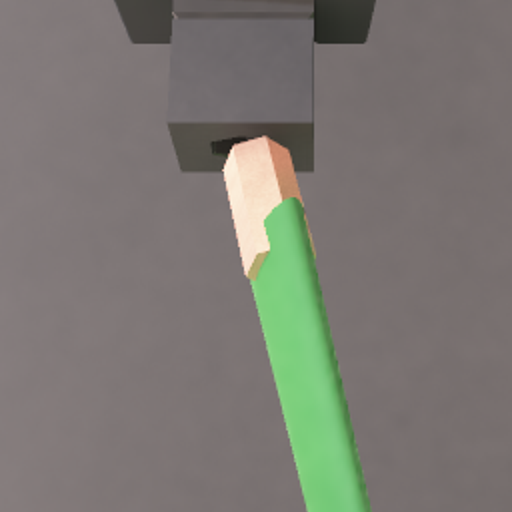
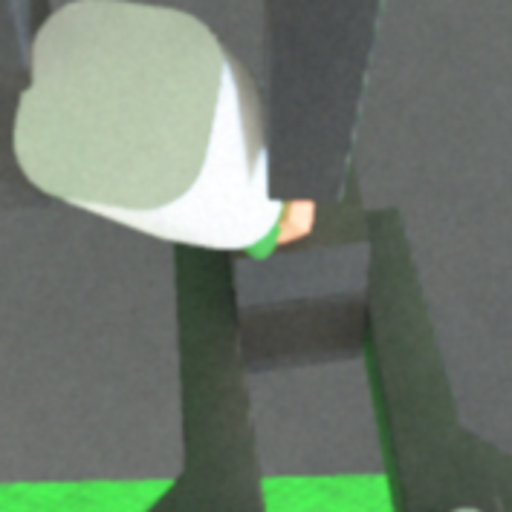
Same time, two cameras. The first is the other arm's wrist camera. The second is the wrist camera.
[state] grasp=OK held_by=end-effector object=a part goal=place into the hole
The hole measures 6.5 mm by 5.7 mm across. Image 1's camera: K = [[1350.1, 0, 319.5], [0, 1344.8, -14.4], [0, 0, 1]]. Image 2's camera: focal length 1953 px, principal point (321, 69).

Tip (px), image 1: (255, 157)
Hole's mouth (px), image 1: (244, 148)
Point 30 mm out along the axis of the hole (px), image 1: (235, 492)
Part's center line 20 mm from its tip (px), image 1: (300, 347)
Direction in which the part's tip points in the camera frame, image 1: [-0.21, -0.66, 0.72]
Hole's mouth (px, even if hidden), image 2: (291, 187)
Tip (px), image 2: (284, 211)
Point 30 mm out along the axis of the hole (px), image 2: (292, 9)
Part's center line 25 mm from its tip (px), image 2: (237, 181)
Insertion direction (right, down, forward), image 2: [-0.02, 0.55, 0.84]
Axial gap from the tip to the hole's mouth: 2.2 mm
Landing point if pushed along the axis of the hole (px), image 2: (284, 222)
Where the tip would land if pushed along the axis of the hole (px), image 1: (255, 135)

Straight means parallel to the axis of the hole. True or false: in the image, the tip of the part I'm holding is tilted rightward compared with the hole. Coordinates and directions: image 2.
True

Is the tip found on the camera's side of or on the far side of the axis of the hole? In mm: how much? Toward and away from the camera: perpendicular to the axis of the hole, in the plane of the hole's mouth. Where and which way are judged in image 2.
3.9 mm to the camera's side

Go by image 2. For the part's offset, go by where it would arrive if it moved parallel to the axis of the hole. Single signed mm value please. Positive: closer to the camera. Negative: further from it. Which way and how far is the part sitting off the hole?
3.9

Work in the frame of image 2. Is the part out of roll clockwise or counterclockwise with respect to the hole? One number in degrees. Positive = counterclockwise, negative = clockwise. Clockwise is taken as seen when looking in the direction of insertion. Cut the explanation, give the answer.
-21.6

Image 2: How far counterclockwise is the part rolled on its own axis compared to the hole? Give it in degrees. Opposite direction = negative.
-21.6

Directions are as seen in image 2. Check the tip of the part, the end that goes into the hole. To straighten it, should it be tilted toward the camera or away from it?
Toward the camera

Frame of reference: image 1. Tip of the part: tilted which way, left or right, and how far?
11.1° to the left

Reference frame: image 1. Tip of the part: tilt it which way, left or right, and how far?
11.1° to the right

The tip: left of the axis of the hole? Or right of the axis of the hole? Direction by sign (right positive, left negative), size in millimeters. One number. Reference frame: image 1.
1.1

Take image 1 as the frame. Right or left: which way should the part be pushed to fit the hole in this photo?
It should be pushed to the left.
